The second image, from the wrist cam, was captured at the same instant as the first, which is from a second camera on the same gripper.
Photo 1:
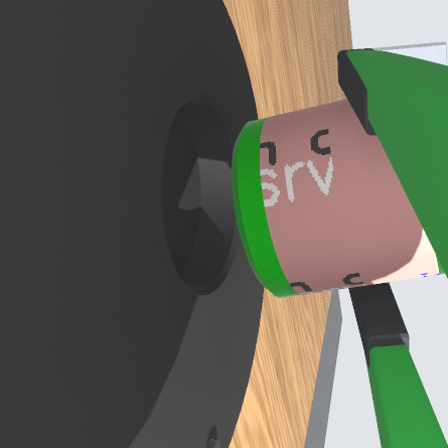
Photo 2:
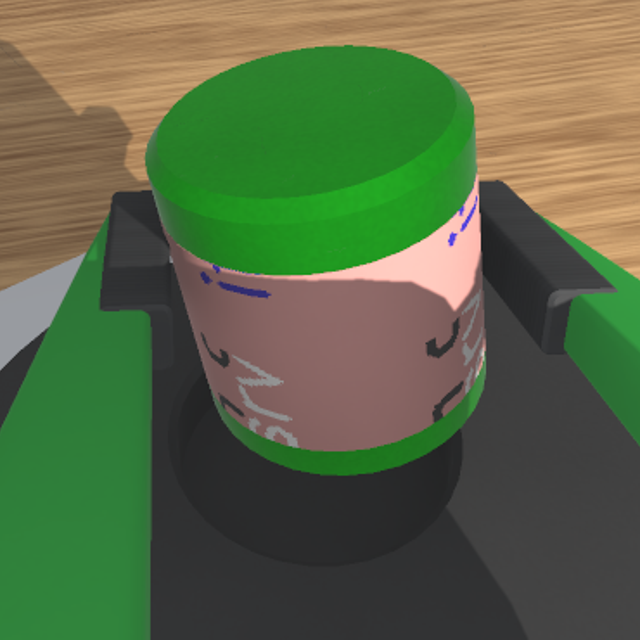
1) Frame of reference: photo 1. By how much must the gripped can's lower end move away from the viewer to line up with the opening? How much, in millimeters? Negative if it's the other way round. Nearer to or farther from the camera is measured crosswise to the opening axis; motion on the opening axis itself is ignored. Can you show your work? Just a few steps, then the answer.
Photo 1: leading end at (262, 208), opening at (209, 192)
Photo 2: leading end at (345, 369), opening at (312, 425)
Let g be the gap along the axis, d the offset away from photo 1's camera, and s the offset downward in photo 1
s ≈ 4.2 mm
In photo 1 it looks 12.2 mm out along the axis: 0.92 g + 0.39 d - 0.01 s = 12.2
In photo 2 it looks 8.6 mm out along the axis: 0.6 g + 0.76 d - 0.23 s = 8.6
Solving: g = 12.0 mm, d = 3.1 mm
=> -3.1

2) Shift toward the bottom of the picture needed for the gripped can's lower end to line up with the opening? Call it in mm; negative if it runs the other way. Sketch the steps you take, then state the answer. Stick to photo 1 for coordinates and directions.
Leading end at (262, 208), opening at (209, 192)
Gap along the axis ≈ 12.0 mm
Pushed straight in, it lands at (215, 209)
Its miss has a component of 17.5 px toward the bottom of the picture
Scale that way ≈ 4.18 px/mm
Offset = 17.5 / 4.18 = 4.2 mm
=> -4.2

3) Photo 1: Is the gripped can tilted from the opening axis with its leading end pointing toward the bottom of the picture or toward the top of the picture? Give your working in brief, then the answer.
Leading end at (262, 208)
30 mm back along its center line: (387, 184)
If it were straight, that would be at (390, 205)
The difference has a component of 21.1 px toward the top of the picture
At about 4.47 px/mm, that's 21.1 / 4.47 = 4.7 mm
Its tail end leans asin(4.7 / 30) = 9° that way, so its leading end points toward the bottom of the picture
=> Down
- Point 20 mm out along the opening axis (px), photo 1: (291, 189)
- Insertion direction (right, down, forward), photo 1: [-0.97, 0.05, 0.23]
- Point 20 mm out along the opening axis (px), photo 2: (313, 341)
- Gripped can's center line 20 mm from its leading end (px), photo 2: (328, 270)
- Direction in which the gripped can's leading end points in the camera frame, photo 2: [0.21, 0.83, 0.52]
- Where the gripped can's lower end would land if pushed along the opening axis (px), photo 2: (342, 418)

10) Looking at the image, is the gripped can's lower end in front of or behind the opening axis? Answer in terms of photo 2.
Behind
